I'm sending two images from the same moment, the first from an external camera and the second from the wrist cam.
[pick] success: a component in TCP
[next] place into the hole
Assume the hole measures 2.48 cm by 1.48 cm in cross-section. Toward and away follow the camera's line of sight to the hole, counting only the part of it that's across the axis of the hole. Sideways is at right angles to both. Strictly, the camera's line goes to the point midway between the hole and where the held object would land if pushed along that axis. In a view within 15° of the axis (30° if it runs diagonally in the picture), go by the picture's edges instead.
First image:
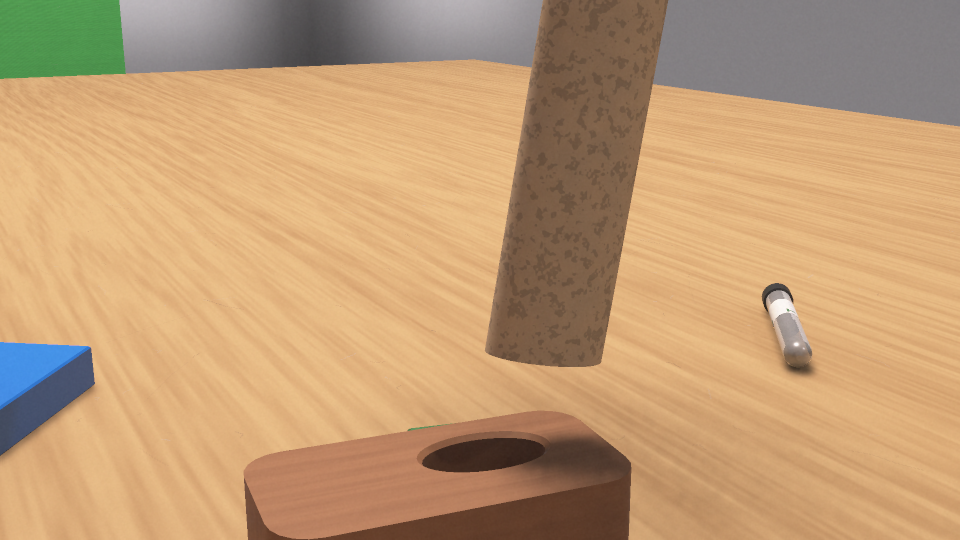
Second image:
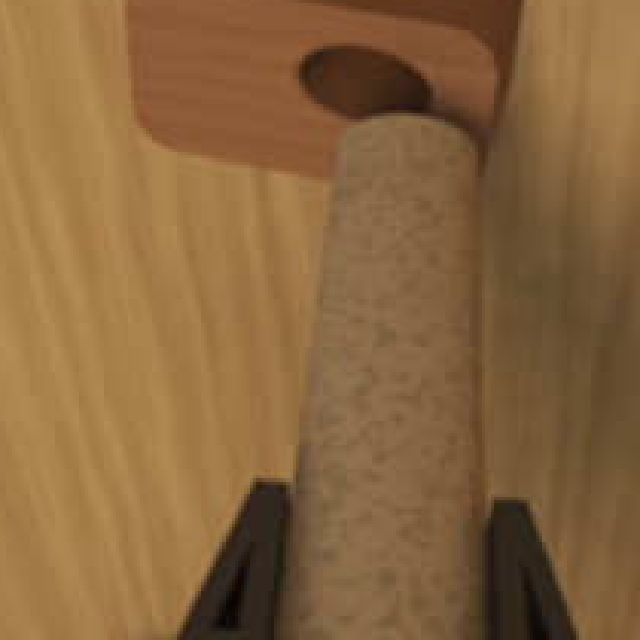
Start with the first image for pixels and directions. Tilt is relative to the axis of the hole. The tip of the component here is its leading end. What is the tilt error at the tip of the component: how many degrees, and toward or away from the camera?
6° toward the camera

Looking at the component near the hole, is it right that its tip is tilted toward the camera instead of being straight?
Yes

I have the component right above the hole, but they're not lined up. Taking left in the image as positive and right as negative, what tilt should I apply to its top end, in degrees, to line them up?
9°

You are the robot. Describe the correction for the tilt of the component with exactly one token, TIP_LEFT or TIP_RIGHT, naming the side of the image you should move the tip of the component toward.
TIP_RIGHT

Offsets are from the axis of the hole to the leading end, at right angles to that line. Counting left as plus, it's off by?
-11 mm

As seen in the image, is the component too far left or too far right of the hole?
Too far right

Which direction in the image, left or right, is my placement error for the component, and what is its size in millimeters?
Right, 11 mm

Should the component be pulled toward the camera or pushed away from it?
pulled
